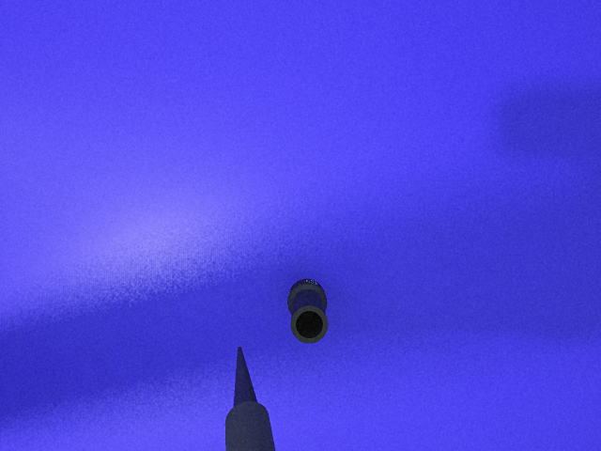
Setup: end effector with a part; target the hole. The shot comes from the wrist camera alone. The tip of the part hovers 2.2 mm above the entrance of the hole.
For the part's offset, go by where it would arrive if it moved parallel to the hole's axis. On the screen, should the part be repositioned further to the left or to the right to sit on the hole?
It should be repositioned further to the right.
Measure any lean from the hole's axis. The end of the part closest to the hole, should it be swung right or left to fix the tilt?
It should be swung right.
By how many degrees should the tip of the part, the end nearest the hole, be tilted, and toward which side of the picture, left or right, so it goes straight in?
15° to the right
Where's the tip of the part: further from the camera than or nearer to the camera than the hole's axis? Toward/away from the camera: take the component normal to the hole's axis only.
further
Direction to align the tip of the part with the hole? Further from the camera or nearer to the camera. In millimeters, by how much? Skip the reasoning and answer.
19.2 mm nearer
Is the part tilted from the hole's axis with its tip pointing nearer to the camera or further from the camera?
nearer
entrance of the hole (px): x=309, y=324
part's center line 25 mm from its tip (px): x=242, y=378
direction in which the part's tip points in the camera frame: [-0.21, -0.19, 0.96]
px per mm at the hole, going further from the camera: 2.0
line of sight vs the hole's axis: 14°
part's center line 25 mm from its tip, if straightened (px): x=229, y=367
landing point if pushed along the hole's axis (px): x=240, y=347
